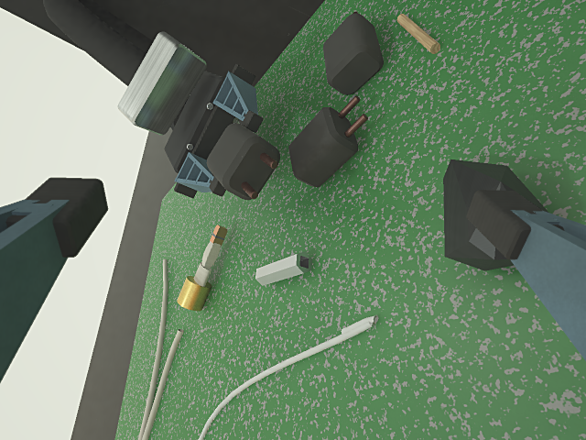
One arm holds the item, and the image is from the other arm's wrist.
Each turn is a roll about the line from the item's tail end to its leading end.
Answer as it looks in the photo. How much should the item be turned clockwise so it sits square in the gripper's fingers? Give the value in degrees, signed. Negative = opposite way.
-5
